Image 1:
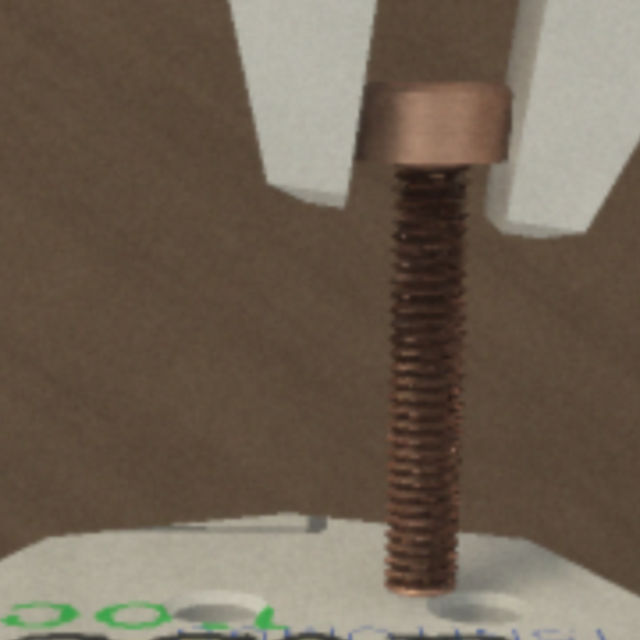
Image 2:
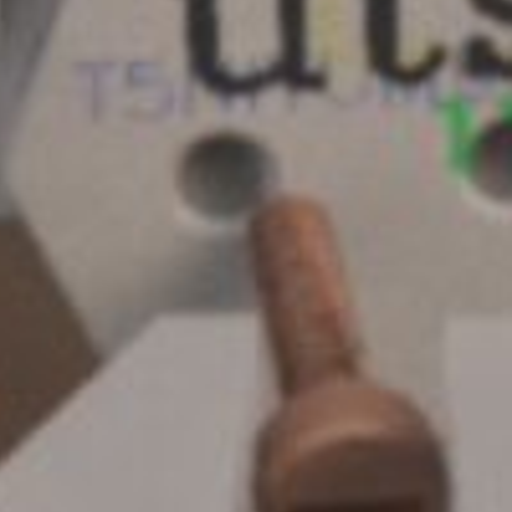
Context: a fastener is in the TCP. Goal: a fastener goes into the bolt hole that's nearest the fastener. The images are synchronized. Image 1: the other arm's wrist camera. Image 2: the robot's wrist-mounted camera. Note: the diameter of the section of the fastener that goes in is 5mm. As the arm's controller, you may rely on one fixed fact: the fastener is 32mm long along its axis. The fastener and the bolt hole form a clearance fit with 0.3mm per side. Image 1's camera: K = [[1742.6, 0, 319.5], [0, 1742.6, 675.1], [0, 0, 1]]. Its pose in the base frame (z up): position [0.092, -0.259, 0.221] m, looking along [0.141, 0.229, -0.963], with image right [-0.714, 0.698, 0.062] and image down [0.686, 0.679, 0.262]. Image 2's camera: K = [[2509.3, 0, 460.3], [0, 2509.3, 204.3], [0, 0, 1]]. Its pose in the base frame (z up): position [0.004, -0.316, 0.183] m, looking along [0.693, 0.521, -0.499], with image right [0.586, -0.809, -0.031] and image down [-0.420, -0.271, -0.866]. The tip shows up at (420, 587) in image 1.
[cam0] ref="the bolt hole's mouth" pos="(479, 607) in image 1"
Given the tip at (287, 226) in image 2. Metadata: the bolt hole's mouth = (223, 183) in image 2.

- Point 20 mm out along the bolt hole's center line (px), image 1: (491, 294)
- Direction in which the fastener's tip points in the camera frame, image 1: [-0.01, 0.94, 0.33]
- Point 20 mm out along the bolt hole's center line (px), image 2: (254, 341)
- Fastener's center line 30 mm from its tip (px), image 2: (351, 494)
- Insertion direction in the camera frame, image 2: [-0.16, -0.41, 0.90]
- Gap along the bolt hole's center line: 0 mm
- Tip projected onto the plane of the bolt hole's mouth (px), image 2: (286, 223)
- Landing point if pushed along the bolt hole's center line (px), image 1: (420, 594)
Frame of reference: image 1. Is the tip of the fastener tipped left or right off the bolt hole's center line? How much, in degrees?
0.0 degrees
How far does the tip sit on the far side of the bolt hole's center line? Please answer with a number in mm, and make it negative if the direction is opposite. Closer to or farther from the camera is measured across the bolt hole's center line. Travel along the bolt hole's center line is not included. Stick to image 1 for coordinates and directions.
3
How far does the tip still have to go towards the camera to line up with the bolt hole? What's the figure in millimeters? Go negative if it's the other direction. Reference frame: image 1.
3
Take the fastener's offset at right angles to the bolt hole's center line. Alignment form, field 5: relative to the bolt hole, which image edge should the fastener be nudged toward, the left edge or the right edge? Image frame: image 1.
Right edge
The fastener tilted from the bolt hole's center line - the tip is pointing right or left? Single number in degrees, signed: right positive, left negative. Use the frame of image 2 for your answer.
0.2
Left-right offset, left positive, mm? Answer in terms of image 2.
-3 mm
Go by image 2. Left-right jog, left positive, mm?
3 mm
